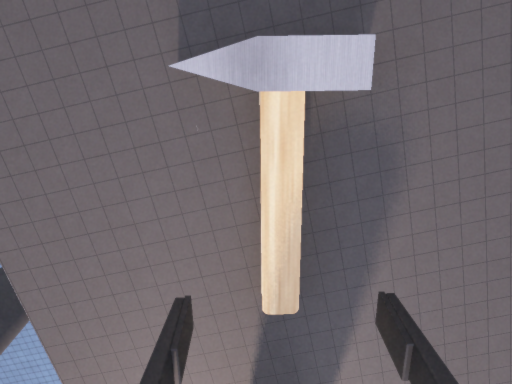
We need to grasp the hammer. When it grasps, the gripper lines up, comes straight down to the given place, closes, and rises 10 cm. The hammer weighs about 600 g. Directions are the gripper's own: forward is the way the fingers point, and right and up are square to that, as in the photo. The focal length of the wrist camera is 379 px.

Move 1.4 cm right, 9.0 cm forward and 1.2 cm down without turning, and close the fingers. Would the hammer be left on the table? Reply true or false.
true
